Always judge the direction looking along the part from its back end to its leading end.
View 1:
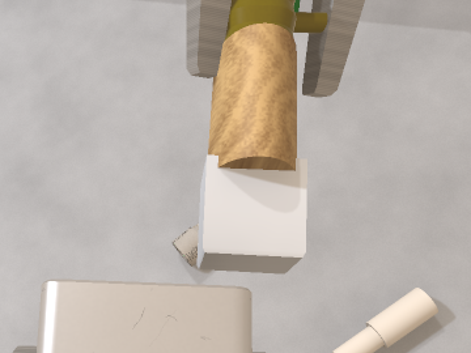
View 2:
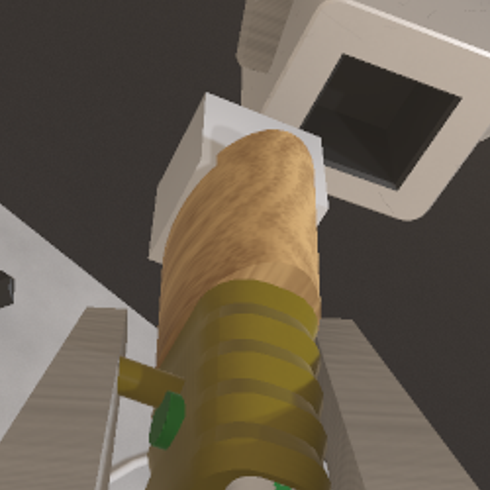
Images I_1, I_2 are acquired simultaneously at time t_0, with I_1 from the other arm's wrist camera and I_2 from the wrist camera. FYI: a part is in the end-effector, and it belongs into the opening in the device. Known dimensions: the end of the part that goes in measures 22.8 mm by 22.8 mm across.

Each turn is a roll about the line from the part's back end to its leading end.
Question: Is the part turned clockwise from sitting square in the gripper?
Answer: Yes
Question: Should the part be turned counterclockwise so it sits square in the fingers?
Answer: Yes
